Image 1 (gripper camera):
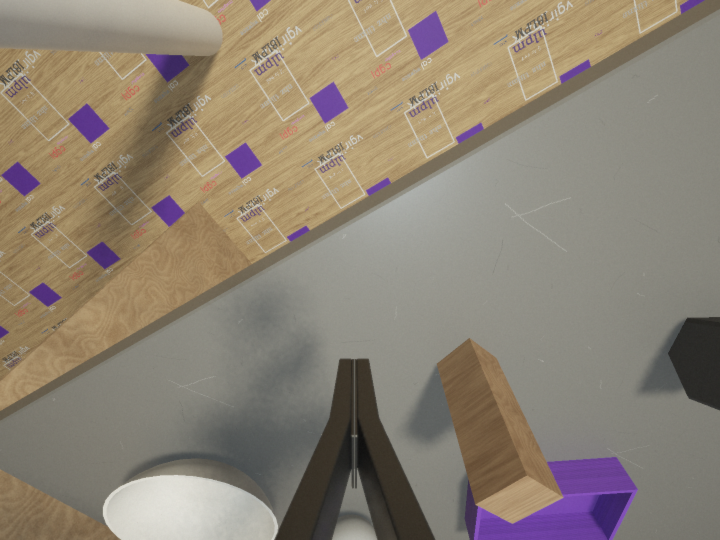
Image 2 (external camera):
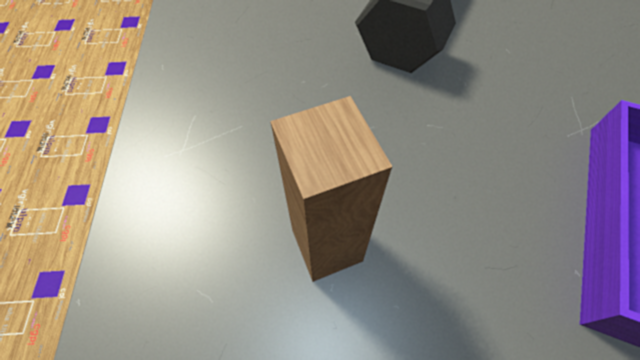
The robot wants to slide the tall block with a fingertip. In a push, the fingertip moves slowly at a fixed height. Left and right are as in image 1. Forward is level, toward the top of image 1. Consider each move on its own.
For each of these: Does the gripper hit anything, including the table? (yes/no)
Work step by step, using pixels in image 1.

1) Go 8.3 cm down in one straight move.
Path of the gripper's tip: (354, 384) to (354, 266)
Height above the table: 13.4 cm to 5.1 cm
Nothing is in the way.
Answer: no

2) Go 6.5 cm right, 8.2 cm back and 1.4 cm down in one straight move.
Path of the gripper's tip: (354, 384) to (488, 479)
Height above the table: 13.4 cm to 12.0 cm
Nothing is in the way.
Answer: no
